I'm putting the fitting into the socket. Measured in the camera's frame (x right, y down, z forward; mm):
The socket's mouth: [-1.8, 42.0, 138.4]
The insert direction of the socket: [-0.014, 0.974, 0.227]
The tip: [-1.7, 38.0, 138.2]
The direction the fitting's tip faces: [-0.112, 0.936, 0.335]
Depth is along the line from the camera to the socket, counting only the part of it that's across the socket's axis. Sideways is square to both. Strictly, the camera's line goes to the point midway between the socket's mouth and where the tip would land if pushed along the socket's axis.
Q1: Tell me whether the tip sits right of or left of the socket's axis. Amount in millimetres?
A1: 0.0 mm
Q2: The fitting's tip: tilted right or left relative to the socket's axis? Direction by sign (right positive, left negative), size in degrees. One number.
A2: -6
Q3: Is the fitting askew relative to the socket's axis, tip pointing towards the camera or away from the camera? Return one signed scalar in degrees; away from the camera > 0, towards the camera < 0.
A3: 7
